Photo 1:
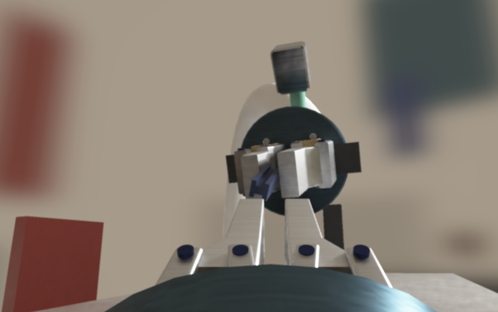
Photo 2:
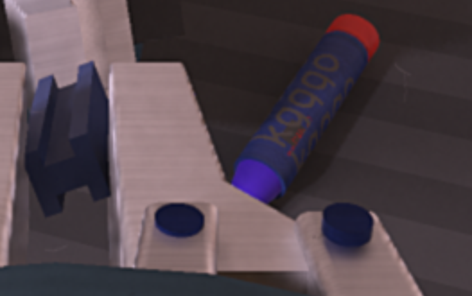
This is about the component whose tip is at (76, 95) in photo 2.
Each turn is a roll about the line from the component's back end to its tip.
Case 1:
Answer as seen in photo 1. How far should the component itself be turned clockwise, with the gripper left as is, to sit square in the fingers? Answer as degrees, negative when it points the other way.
-21

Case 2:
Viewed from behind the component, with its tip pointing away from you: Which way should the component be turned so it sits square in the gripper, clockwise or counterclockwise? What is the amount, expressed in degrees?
clockwise, 21°
